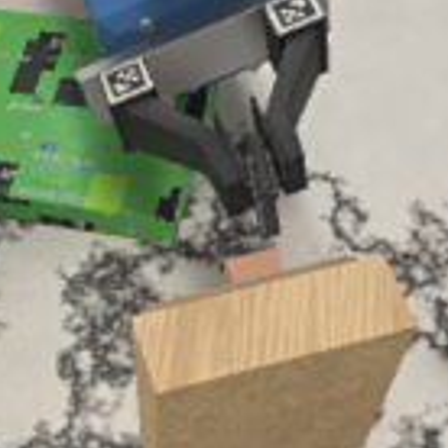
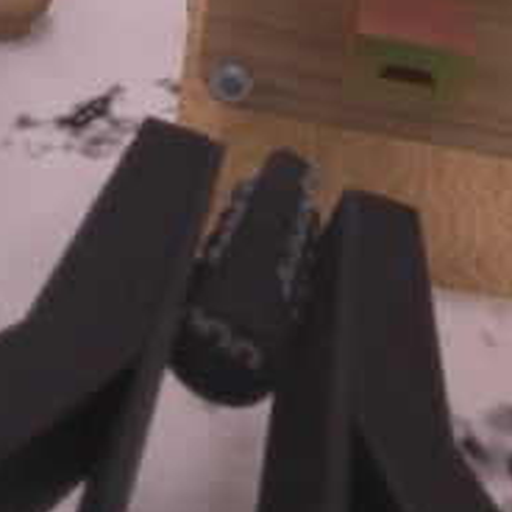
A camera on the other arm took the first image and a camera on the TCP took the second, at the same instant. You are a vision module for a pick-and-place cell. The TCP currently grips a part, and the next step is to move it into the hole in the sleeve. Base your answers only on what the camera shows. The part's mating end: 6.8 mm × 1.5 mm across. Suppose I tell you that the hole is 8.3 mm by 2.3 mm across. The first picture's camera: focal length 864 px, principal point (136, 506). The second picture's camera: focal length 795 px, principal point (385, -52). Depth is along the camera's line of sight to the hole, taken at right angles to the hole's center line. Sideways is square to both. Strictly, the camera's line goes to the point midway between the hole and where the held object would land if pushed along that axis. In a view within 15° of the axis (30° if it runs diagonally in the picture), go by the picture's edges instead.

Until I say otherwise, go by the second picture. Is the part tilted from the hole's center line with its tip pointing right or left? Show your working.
Tip at (298, 162)
30 mm back along its center line: (232, 325)
If it were straight, that would be at (262, 407)
The difference has a component of 30.9 px left
At about 12.59 px/mm, that's 30.9 / 12.59 = 2.5 mm
Its back end leans asin(2.5 / 30) = 5° that way, so its tip points right
Final answer: right
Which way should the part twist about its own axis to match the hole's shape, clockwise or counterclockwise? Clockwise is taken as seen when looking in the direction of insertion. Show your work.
Across its tip, its midline runs from (278, 148) to (318, 176)
Matched to the hole, that would run from (274, 156) to (321, 168)
So it's rolled about 22° clockwise
Final answer: counterclockwise
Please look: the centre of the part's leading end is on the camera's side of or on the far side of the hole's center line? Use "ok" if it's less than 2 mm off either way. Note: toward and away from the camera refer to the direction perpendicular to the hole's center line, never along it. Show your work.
The second picture: tip at (298, 162), hole at (408, 75)
The first picture: tip at (270, 236), hole at (248, 264)
Let g be the gap along the axis, d the offset away from the second picture's camera, and s the offset to the right in the second picture
s ≈ -12.8 mm
In the second picture it looks 9.3 mm out along the axis: 0.55 g + 0.83 d + 0.09 s = 9.3
In the first picture it looks 5.1 mm out along the axis: 0.82 g - 0.51 d + 0.26 s = 5.1
Solving: g = 12.8 mm, d = 4.1 mm
Final answer: far side
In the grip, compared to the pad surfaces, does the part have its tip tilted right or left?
right
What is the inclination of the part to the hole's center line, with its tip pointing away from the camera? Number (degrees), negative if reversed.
15
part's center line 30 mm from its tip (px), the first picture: (254, 151)
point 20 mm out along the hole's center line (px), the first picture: (228, 215)
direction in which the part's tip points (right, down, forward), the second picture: [0.06, -0.16, 0.98]
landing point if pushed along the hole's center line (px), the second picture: (308, 96)
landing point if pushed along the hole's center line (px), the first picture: (284, 268)
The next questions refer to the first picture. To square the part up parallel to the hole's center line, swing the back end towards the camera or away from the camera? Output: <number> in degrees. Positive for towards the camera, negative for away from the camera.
-11
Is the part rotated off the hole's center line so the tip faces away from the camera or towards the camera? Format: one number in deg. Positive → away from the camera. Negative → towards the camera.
11
